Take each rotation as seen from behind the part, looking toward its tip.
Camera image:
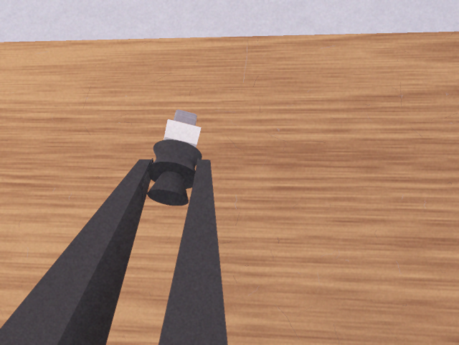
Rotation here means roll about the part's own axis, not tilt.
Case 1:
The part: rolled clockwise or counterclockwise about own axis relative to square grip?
Clockwise
